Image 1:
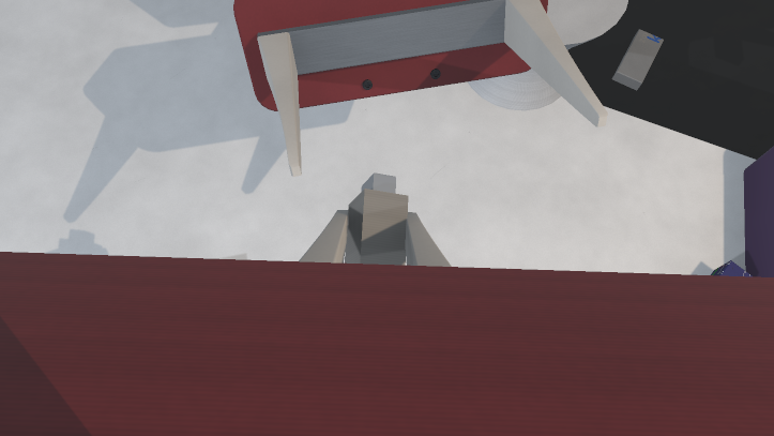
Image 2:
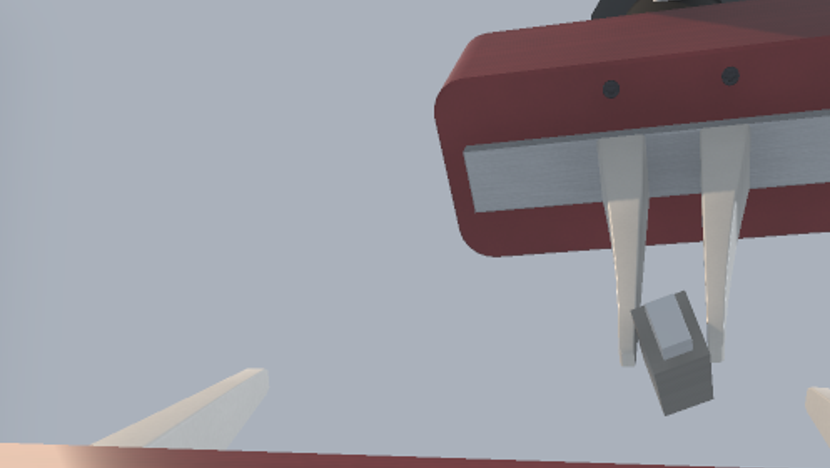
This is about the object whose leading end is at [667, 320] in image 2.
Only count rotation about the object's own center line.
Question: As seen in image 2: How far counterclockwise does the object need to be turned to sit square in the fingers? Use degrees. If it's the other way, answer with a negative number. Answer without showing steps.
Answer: -18
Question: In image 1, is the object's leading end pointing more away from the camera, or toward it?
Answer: away
